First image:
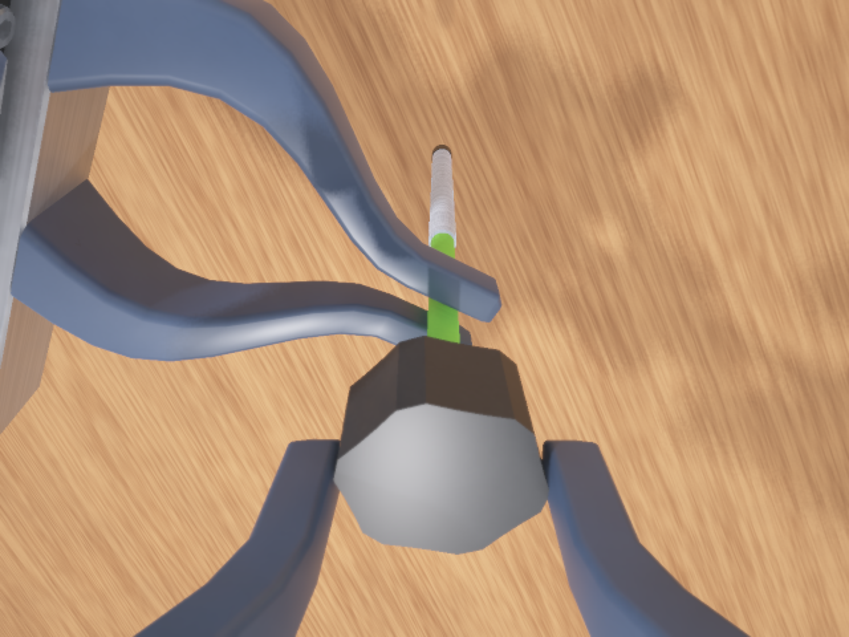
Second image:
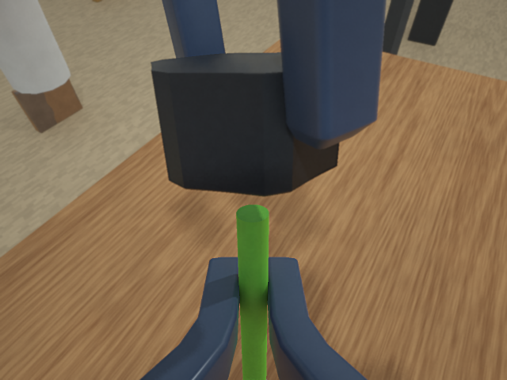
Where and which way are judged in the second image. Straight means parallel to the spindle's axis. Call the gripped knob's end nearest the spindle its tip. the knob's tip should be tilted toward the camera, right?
no
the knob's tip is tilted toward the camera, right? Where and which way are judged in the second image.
yes
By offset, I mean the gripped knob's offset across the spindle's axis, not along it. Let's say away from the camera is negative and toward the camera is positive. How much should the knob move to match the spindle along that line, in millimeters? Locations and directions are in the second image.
-1.0 mm
